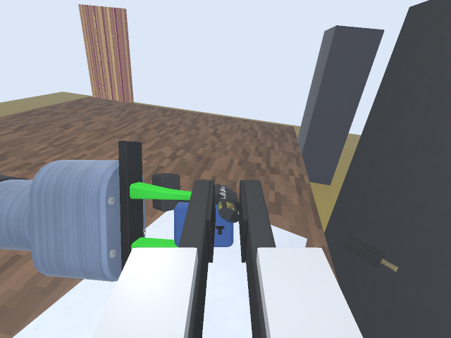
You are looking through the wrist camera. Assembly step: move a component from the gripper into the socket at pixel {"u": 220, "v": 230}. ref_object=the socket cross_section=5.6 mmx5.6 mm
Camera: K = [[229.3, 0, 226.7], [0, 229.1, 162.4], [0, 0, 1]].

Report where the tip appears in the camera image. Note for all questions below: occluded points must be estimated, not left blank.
[224, 189]
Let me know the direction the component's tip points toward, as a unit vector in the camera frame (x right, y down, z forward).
[-0.04, -0.06, 1.00]
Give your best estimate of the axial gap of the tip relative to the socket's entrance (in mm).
2.5 mm
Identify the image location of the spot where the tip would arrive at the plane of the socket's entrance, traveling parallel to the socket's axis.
[224, 189]
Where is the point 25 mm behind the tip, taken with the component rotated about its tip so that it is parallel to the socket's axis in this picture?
[224, 197]
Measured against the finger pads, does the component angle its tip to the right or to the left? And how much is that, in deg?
left, 2°
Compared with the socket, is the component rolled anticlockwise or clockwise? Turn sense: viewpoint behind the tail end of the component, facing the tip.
clockwise
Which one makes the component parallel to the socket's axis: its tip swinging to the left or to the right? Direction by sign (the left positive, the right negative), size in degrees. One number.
-2
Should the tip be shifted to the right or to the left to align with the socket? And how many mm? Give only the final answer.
left, 3.0 mm
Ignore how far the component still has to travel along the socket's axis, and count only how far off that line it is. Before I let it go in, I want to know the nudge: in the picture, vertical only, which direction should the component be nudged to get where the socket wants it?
Down
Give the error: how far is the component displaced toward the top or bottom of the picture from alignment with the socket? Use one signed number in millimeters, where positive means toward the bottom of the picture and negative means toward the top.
-26.6 mm
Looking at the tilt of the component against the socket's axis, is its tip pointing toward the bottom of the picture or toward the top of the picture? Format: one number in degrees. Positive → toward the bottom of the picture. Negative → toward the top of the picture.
-1
